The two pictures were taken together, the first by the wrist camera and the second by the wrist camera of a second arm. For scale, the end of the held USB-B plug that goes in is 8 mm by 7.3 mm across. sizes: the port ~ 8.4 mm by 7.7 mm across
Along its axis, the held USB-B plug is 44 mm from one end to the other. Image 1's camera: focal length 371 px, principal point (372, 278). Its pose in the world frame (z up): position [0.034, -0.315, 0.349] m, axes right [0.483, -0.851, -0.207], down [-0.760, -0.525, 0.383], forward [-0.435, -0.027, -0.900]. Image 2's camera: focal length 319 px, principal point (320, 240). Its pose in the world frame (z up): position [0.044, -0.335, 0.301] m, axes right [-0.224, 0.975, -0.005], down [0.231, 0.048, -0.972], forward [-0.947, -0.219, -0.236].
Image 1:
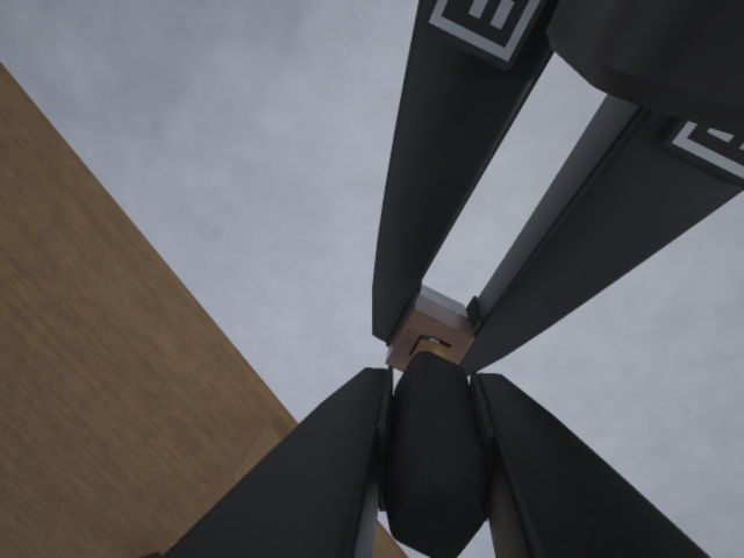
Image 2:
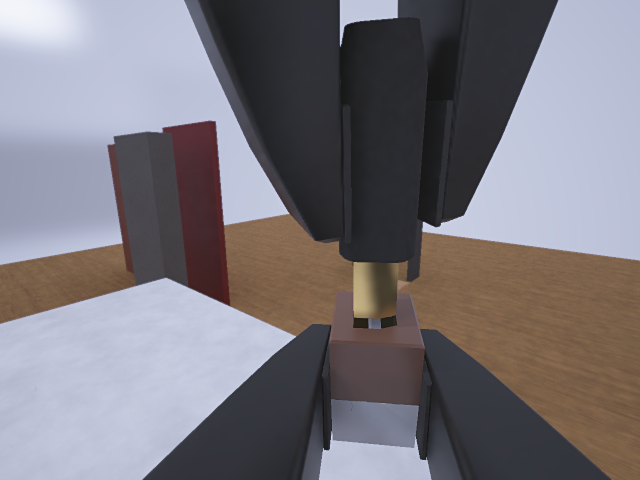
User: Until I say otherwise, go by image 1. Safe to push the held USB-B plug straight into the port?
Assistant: Yes. It's lined up and straight, so slide it straight in.
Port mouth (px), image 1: (428, 352)
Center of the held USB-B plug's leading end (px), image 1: (429, 355)
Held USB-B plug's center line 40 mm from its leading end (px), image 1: (435, 498)
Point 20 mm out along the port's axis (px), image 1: (430, 400)
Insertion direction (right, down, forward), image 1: [0.13, -0.26, 0.96]
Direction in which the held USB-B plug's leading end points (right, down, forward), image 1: [0.13, -0.27, 0.95]
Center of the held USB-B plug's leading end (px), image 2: (374, 306)
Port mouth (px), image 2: (374, 314)
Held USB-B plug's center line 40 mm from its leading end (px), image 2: (379, 60)
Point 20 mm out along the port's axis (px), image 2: (377, 211)
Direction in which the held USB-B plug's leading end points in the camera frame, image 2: [0.05, 0.93, 0.37]
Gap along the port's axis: 2 mm
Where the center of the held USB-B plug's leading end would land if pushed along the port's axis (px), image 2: (374, 314)
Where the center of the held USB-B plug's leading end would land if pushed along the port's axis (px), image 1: (428, 352)
